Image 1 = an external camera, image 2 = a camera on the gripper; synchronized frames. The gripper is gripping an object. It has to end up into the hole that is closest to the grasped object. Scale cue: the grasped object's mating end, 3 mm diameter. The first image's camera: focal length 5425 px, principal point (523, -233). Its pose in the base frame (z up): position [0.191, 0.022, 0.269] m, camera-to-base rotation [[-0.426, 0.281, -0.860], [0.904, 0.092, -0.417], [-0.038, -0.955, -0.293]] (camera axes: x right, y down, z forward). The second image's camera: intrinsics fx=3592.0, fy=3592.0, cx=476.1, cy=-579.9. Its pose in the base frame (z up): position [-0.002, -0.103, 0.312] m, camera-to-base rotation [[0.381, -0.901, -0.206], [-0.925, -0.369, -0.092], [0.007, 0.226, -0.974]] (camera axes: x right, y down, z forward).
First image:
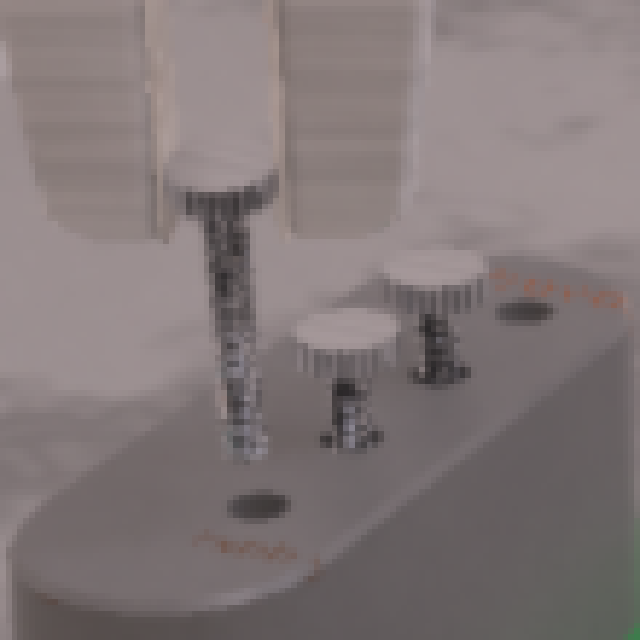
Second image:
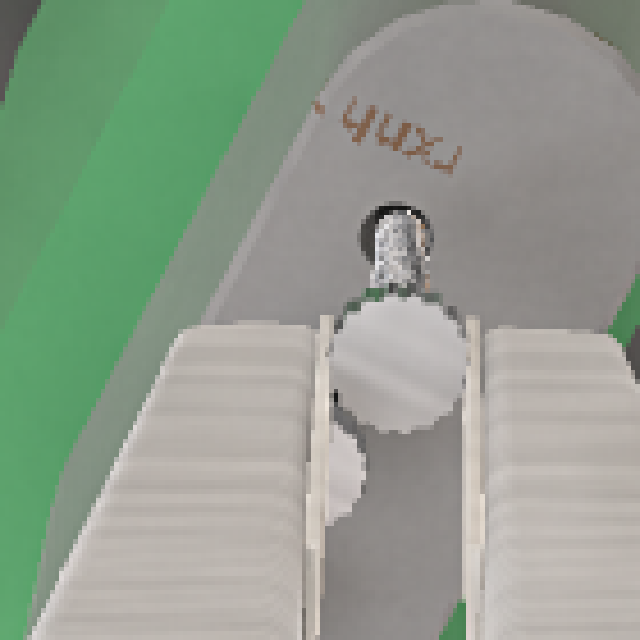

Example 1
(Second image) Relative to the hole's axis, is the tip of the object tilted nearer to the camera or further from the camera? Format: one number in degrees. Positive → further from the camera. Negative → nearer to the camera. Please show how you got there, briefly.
If it were straight, the object would be seen about 26° from end-on
It's seen about 17° from end-on
Its back end leans 26 - 17 = 9° nearer to the camera, so its tip points further from the camera
Final answer: 9
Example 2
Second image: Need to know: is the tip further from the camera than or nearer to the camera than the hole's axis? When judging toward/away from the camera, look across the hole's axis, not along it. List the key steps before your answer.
The second image: tip at (401, 236), hole at (396, 237)
The first image: tip at (244, 450), hole at (258, 506)
Let g be the gap along the axis, d the offset away from the second image's camera, and s the offset to the right in the second image
s ≈ 0.3 mm
In the second image it looks -0.1 mm out along the axis: 0.44 g + 0.9 d = -0.1
In the first image it looks 3.6 mm out along the axis: 0.91 g + 0.41 d + 0.06 s = 3.6
Solving: g = 5.1 mm, d = -2.6 mm
Final answer: nearer
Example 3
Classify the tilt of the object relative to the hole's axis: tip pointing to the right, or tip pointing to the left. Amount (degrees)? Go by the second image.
0 degrees
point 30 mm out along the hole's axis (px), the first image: (233, 69)
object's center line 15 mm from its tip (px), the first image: (226, 247)
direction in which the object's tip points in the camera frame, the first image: [0.05, 0.90, 0.43]
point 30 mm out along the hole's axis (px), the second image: (387, 509)
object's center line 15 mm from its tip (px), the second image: (399, 324)
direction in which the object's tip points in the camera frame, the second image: [-0.01, -0.08, 1.00]
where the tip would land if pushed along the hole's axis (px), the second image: (403, 196)
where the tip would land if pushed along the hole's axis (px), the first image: (248, 523)
